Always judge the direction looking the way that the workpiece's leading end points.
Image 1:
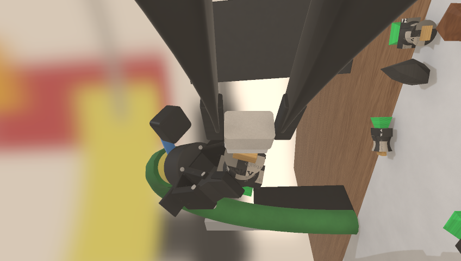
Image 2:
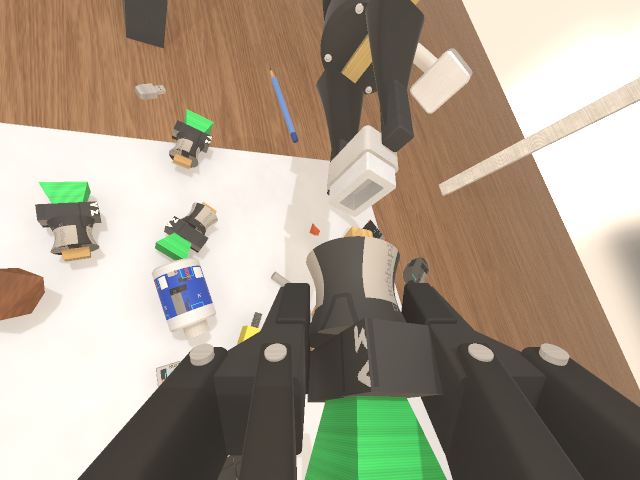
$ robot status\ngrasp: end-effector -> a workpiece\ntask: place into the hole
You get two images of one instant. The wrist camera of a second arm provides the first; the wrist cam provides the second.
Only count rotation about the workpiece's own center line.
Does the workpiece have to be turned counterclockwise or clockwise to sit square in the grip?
counterclockwise
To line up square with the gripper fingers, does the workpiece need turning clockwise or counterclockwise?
counterclockwise
